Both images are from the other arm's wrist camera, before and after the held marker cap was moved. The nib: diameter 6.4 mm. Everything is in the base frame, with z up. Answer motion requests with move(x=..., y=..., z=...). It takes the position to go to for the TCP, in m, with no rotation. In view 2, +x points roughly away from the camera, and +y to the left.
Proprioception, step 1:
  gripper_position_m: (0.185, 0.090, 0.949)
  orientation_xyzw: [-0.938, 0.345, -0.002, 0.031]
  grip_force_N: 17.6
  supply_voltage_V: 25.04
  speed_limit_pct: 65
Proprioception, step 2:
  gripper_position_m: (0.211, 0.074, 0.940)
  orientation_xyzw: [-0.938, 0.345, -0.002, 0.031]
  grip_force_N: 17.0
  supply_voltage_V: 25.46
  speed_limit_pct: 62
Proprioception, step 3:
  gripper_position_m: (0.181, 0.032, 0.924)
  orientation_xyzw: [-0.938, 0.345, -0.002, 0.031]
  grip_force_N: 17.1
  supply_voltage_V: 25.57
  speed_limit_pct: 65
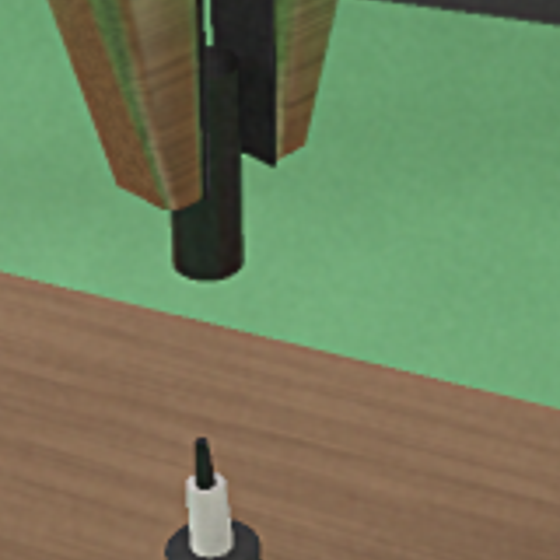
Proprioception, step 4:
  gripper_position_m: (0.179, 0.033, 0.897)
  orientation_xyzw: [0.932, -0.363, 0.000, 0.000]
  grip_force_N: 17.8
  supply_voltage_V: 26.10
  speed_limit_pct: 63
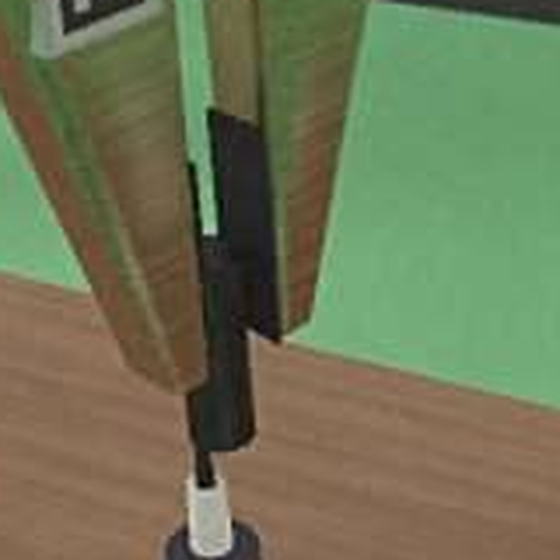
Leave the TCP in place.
move(x=0.179, y=0.033, z=0.897)
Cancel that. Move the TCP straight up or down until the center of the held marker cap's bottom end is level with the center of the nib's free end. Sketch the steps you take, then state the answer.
Now at (0.179, 0.033, 0.897)
Move by (0.000, 0.000, -0.001)
x: 0.179 + 0.000 = 0.179
y: 0.033 + 0.000 = 0.033
z: 0.897 - 0.001 = 0.896
Answer: move(x=0.179, y=0.033, z=0.896)
